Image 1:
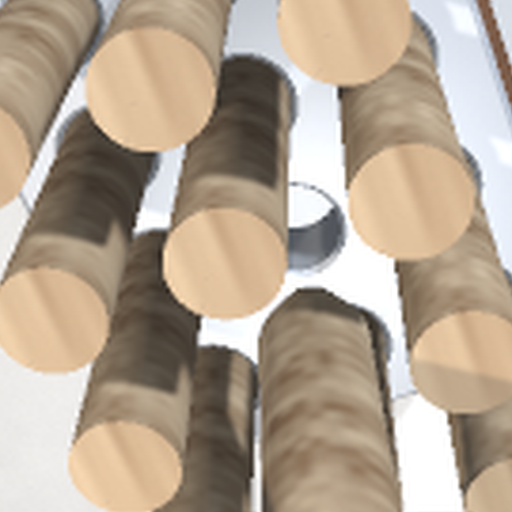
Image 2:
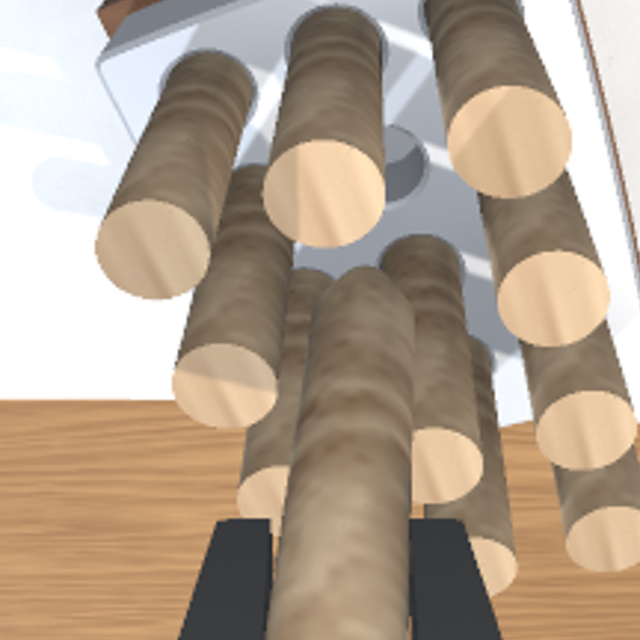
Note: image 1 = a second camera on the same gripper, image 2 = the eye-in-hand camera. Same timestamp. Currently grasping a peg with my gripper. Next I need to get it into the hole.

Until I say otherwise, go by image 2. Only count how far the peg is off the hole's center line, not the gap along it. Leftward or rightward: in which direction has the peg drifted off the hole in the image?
Leftward
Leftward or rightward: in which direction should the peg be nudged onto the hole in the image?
Rightward
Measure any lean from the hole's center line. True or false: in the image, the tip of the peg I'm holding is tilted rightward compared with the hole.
True
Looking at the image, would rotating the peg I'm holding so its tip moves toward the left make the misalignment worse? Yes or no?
No
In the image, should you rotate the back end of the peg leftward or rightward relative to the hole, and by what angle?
Rightward, 2.1°
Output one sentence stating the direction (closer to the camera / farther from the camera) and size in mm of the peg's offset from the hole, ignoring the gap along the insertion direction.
The peg is 4.4 mm farther from the camera.
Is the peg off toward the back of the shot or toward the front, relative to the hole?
Toward the back
